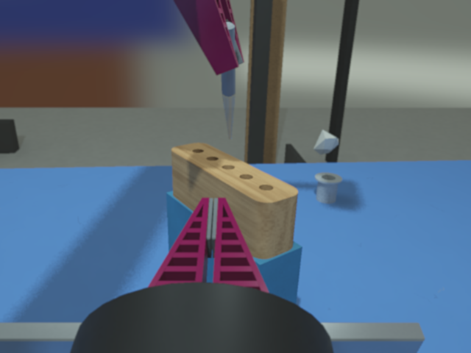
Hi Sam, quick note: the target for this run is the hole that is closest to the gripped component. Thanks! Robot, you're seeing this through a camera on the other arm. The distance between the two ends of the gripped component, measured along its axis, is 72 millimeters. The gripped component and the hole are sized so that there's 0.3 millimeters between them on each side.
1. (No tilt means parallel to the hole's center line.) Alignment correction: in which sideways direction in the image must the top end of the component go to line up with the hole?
Right

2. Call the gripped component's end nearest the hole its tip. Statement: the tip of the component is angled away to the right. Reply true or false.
true

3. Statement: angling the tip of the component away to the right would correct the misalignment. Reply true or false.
false

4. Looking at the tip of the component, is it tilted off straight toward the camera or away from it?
Away

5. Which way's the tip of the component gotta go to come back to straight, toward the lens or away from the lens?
Toward

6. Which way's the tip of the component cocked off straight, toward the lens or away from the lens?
Away

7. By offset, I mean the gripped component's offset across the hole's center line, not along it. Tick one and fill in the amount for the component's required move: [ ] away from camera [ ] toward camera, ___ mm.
Toward camera, 5 mm

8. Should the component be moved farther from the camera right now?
No

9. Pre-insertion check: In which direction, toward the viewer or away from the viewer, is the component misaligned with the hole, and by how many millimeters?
Away from the viewer, 5 mm
